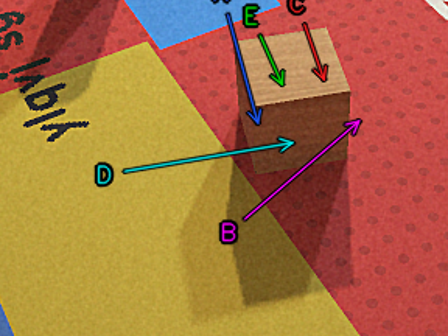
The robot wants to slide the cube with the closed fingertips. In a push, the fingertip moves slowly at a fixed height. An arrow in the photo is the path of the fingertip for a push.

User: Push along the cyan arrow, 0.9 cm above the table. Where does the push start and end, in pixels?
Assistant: From (124, 171) to (292, 142)

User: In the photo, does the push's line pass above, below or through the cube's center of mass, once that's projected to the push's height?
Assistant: Below it

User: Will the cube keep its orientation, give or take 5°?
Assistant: No.
